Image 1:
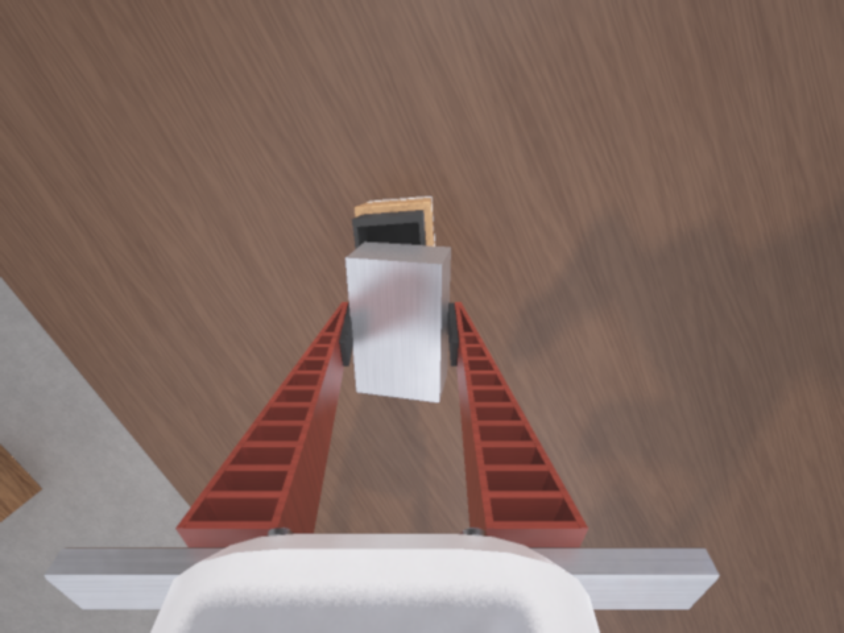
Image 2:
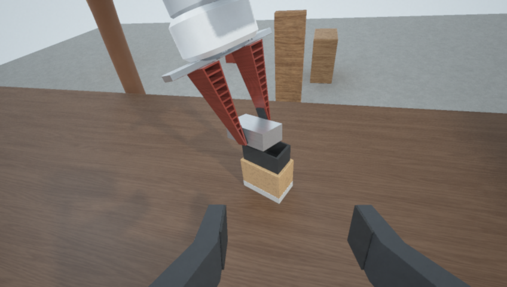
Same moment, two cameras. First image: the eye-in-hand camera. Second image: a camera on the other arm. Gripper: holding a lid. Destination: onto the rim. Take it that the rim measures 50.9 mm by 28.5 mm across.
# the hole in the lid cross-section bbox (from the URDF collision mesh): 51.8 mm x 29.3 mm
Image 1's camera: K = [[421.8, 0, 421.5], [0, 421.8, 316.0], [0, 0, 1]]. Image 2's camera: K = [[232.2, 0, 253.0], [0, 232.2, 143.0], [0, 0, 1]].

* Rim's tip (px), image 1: (393, 278)
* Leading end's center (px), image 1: (408, 311)
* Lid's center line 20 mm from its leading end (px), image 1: (395, 333)
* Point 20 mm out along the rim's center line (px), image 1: (388, 291)
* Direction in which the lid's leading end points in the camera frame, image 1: [0.21, -0.43, 0.88]
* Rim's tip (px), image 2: (265, 144)
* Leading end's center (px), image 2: (254, 139)
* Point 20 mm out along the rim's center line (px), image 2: (265, 131)
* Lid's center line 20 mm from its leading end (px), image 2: (253, 123)
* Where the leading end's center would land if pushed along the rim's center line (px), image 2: (254, 143)
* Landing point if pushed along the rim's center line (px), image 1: (409, 306)
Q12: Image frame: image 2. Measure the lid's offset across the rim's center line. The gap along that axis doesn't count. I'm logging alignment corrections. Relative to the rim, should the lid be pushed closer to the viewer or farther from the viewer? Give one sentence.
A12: It should be pushed closer to the viewer.
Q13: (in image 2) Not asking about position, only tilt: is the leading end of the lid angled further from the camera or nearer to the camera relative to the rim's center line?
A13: Nearer
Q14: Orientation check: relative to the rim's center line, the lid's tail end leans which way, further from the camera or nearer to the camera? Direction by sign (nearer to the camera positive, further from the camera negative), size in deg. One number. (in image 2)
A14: -12.6
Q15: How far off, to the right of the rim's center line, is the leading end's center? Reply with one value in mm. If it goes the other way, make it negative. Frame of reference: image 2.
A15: -13
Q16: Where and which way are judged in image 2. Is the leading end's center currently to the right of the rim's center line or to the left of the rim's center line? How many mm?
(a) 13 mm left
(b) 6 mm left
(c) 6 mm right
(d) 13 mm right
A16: a
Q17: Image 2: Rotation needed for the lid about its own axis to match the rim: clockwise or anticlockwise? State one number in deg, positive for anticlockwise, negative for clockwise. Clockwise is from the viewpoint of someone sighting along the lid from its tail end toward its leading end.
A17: 5.2
